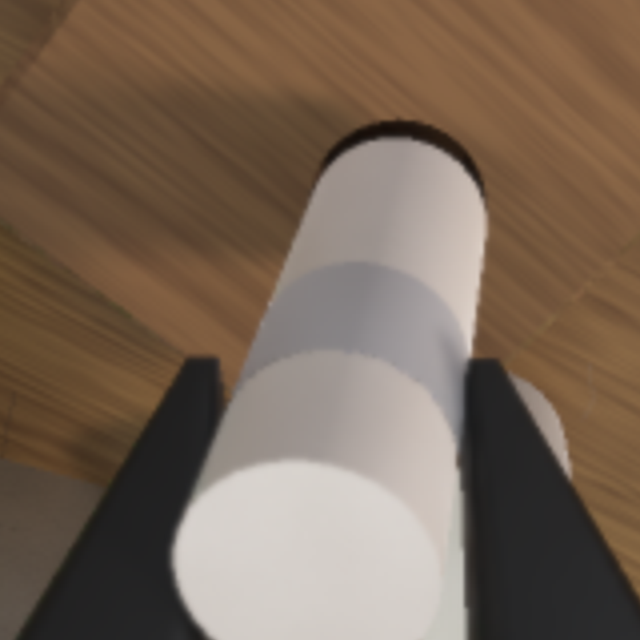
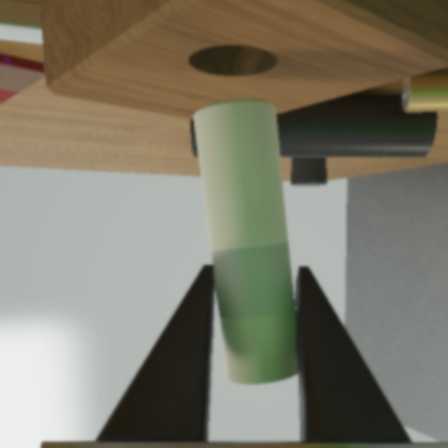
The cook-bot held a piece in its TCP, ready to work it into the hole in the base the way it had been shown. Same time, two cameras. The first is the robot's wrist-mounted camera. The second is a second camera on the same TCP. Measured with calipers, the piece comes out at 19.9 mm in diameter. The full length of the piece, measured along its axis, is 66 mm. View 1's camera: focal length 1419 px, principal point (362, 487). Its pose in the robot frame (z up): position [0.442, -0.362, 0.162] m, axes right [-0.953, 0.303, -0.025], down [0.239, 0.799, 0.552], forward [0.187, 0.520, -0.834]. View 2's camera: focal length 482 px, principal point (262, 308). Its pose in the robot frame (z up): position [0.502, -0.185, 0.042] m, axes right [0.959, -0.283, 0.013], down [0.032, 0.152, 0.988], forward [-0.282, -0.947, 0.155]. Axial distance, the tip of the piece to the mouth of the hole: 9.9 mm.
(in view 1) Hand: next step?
Tilt the piece's rear end 6 degrees right, pivoting on its tip. Shift the piece 2.2 mm farther from the camera. Then slide it straight in.
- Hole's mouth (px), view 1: (397, 205)
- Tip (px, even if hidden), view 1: (398, 221)
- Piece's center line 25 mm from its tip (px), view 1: (372, 321)
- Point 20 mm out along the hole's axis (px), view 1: (396, 278)
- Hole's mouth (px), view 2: (233, 62)
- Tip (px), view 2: (234, 108)
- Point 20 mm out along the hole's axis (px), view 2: (234, 150)
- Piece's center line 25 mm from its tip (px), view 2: (246, 213)
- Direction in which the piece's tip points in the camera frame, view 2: [-0.11, -0.98, -0.16]
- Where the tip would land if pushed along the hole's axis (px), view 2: (233, 65)
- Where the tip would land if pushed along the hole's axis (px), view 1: (398, 187)
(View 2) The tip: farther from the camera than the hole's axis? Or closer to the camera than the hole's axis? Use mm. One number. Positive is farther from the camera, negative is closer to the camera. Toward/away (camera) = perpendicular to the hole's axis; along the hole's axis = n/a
2.2
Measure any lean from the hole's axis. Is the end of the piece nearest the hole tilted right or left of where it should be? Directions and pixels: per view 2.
left
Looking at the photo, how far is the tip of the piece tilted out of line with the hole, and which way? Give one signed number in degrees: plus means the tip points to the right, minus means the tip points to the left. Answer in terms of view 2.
-6°
